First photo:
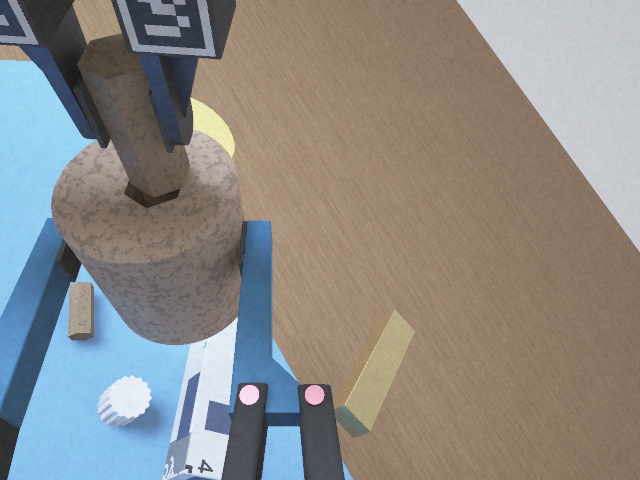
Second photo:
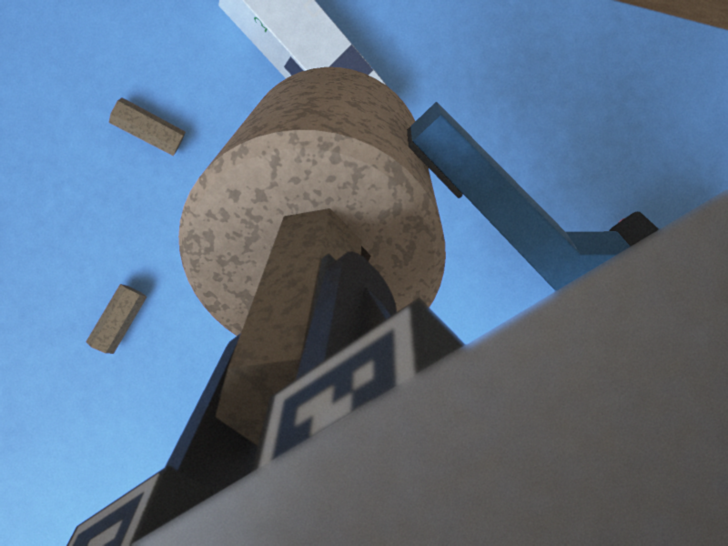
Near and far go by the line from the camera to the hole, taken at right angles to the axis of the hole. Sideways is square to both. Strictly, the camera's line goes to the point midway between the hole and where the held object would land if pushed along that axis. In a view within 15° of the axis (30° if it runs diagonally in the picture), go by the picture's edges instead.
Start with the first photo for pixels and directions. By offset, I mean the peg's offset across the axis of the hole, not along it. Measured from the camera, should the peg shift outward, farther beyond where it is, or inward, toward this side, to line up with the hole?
Inward
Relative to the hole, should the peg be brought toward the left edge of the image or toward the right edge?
It should be brought toward the left edge.
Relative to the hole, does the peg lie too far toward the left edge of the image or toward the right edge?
It lies too far toward the right edge.
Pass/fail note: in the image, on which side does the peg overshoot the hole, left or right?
Right
